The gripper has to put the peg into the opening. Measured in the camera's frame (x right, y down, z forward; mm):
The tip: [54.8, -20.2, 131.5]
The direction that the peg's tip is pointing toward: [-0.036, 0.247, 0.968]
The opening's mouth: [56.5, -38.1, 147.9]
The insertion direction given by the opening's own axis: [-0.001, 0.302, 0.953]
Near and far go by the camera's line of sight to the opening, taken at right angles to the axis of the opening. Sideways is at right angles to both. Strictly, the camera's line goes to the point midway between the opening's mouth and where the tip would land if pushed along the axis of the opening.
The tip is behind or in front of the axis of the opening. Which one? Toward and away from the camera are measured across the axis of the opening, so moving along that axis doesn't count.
In front
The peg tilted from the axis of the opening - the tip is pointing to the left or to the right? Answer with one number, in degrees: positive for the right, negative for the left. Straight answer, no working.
-4
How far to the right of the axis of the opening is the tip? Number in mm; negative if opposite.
12.4
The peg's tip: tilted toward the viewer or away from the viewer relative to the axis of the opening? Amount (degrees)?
Away, 1°
